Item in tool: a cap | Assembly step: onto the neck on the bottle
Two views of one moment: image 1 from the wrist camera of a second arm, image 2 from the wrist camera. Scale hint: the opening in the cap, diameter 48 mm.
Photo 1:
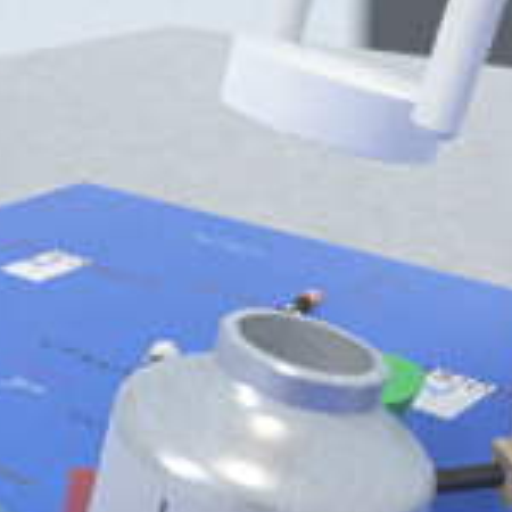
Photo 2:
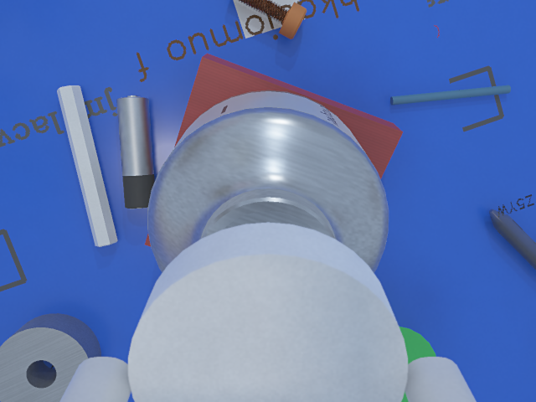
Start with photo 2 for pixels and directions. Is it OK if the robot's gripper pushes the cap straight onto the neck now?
No. Move the cap 13.4 mm away from the camera. Then slide it straight on.
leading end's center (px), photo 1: (328, 128)
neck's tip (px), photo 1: (307, 343)
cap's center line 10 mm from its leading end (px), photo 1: (341, 85)
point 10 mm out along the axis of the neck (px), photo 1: (317, 308)
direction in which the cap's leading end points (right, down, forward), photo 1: [-0.27, 0.84, 0.47]
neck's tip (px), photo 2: (268, 265)
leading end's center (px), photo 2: (267, 334)
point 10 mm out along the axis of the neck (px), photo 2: (268, 281)
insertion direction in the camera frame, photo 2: [0.00, -0.36, 0.93]
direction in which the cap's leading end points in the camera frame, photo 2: [0.00, -0.36, 0.93]
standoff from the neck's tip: 55.1 mm
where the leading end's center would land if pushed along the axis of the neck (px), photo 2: (267, 228)
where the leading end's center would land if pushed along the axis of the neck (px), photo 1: (266, 342)
